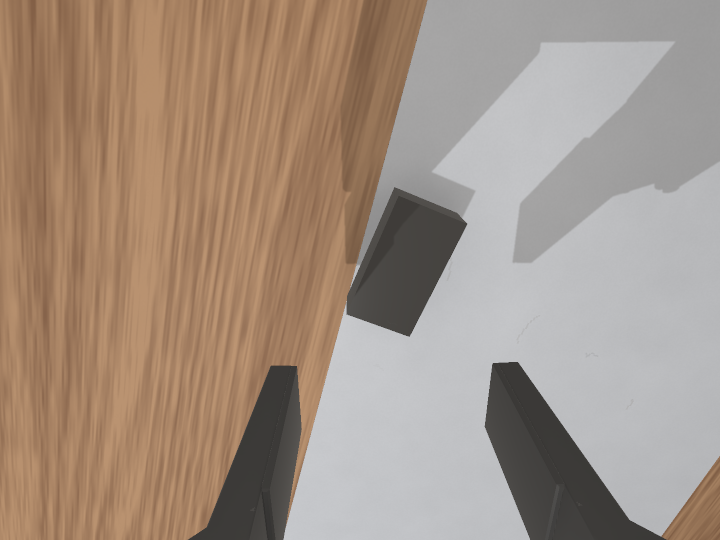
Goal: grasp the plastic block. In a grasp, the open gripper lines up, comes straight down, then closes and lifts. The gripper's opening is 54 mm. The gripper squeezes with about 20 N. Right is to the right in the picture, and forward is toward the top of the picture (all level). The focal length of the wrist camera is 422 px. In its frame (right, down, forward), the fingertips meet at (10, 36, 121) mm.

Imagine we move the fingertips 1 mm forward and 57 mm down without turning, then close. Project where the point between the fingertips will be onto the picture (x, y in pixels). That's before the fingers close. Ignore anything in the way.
(381, 306)

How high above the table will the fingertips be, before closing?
5 mm

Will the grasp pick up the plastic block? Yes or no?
Yes

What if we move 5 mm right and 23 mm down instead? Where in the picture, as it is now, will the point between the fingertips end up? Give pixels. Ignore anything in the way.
(402, 352)

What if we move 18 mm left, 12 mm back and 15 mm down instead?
(333, 397)
